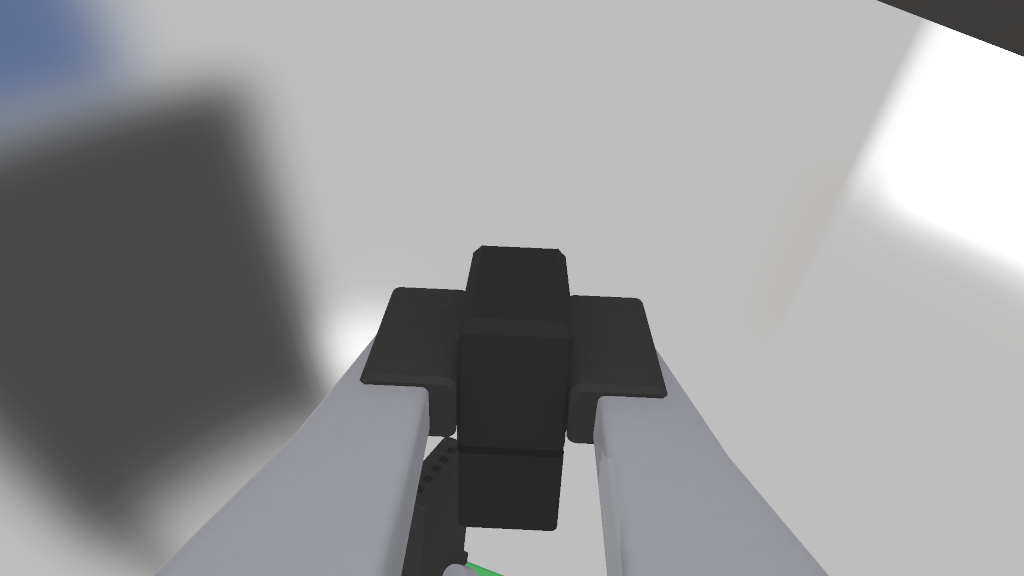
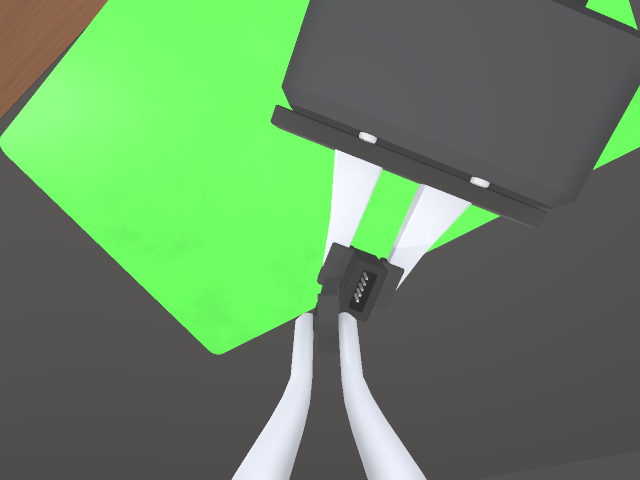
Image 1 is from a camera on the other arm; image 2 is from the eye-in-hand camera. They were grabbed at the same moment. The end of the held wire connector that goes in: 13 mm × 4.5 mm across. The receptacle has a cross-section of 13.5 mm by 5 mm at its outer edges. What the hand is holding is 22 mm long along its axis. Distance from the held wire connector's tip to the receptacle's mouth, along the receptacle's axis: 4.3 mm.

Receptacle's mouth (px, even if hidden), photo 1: (509, 468)
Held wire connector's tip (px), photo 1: (436, 468)
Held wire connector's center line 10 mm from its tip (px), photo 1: (431, 528)
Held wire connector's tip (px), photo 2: (331, 298)
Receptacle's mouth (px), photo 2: (362, 291)
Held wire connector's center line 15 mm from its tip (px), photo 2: (329, 314)
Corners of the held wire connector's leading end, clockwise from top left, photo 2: (324, 277), (339, 277), (339, 318), (324, 318)
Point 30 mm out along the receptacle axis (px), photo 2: (377, 330)
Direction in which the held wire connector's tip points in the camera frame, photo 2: [0.08, -0.12, 0.99]
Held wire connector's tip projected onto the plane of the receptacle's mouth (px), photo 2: (331, 293)
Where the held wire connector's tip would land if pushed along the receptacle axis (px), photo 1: (436, 440)
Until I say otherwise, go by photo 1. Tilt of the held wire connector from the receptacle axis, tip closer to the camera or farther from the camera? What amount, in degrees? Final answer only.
0 degrees
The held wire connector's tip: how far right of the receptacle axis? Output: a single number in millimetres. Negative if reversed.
-8.7
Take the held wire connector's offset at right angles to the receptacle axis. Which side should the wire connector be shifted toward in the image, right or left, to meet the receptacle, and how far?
Right, 8.7 mm
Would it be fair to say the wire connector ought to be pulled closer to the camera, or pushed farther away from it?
pulled
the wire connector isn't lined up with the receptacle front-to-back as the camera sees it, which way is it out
back, away from the camera
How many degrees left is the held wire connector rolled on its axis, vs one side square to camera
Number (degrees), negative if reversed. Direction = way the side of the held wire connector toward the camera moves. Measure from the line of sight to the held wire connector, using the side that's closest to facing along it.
27
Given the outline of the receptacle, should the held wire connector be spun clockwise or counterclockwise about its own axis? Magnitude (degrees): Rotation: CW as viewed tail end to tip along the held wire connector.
22 degrees clockwise
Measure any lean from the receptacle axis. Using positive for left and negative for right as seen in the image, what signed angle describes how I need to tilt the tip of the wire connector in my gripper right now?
4°
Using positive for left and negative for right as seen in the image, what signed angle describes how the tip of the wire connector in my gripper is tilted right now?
-4°
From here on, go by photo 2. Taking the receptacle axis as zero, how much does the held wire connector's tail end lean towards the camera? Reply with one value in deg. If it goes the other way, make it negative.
2
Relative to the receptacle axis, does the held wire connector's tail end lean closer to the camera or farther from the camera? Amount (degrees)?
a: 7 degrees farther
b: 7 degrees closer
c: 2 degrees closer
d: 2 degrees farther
c
